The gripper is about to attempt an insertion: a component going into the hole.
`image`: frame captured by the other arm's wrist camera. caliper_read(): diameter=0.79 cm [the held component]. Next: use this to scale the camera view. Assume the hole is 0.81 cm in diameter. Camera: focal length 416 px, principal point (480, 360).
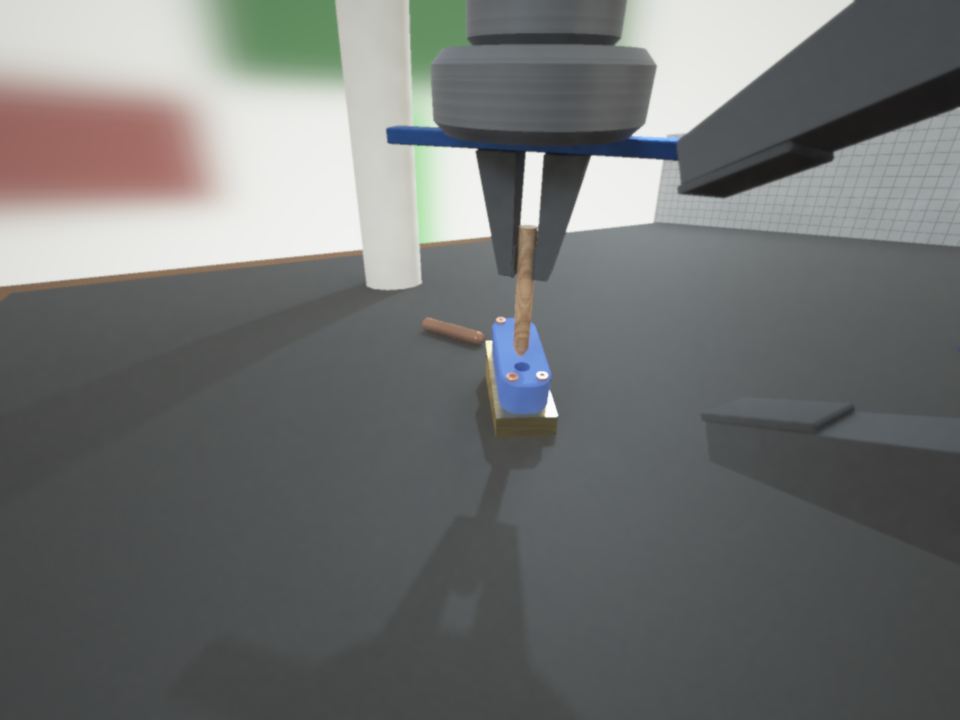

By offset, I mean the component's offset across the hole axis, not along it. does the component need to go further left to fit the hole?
no
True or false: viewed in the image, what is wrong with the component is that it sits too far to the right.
False
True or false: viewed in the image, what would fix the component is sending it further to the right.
True
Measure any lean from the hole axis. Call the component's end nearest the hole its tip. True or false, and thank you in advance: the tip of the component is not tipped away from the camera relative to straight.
True
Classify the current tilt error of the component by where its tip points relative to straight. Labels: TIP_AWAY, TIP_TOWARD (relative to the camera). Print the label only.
TIP_TOWARD
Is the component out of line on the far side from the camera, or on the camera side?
On the far side from the camera, 2.6 mm.
